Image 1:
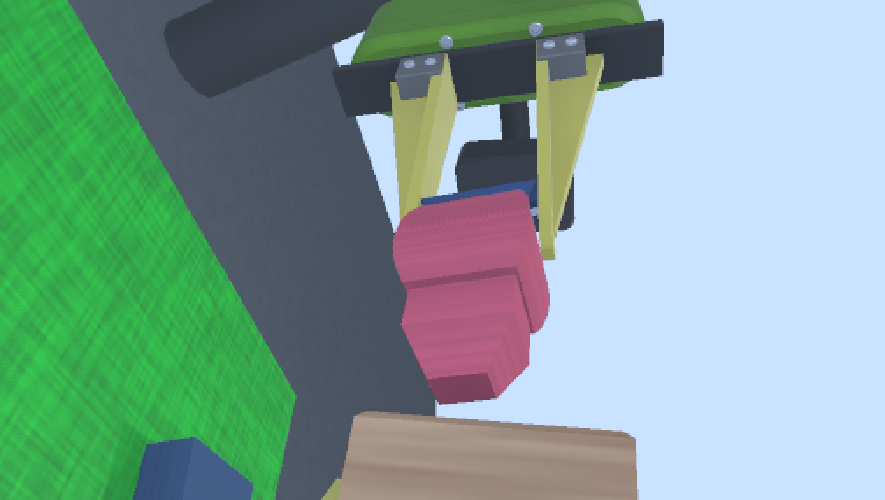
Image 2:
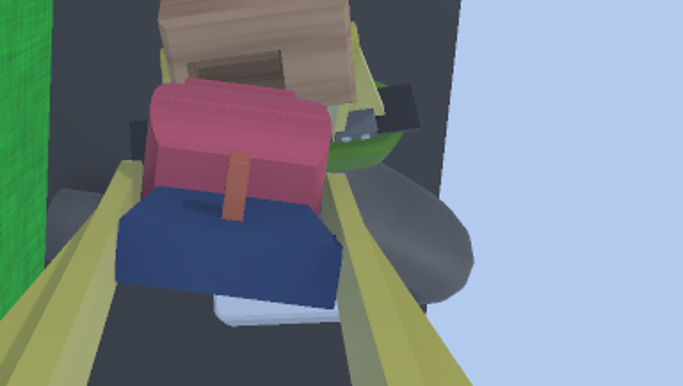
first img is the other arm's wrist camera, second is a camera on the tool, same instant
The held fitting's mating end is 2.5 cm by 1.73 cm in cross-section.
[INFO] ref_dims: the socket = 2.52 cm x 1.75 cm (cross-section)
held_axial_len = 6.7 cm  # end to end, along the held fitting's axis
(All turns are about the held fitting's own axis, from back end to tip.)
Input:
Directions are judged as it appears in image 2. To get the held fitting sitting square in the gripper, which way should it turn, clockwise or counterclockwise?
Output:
counterclockwise
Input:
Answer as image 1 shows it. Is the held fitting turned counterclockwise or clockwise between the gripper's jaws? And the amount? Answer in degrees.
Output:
counterclockwise, 4°
